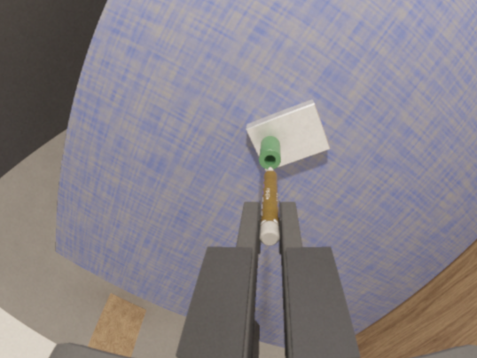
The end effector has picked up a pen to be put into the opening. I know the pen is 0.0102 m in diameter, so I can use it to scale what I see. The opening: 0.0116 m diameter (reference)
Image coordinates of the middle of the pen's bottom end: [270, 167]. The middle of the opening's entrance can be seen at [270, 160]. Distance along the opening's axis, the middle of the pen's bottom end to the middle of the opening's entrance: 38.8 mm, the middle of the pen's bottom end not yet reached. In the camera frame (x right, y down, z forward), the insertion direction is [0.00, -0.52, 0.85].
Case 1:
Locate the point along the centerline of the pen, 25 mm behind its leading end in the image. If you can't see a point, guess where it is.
[270, 178]
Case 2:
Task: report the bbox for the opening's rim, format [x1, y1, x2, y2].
[264, 154, 275, 165]
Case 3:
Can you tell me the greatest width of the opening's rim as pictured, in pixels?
12
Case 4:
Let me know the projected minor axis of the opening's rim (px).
10
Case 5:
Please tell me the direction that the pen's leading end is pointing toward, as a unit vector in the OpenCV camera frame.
[0.00, -0.42, 0.91]
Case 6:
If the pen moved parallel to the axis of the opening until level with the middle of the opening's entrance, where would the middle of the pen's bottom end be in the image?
[270, 148]
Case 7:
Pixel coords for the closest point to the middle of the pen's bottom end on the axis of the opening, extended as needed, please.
[269, 179]
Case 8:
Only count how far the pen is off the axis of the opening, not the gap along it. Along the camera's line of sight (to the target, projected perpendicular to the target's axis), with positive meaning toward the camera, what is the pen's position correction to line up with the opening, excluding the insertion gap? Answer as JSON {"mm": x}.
{"mm": -12.5}
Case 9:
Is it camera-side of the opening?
Yes.
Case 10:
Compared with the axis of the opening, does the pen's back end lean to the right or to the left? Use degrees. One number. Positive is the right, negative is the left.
0
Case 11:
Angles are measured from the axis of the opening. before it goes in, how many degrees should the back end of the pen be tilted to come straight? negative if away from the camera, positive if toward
-7°
